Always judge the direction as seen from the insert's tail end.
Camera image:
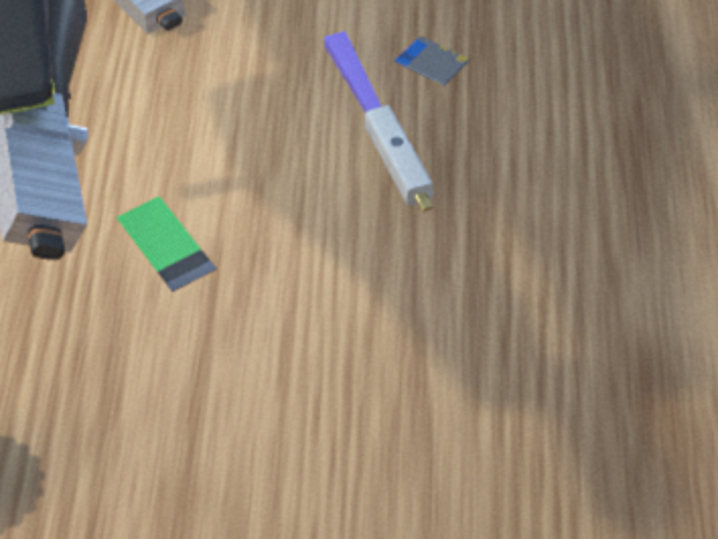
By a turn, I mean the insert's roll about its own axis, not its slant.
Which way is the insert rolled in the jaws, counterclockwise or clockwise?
Counterclockwise
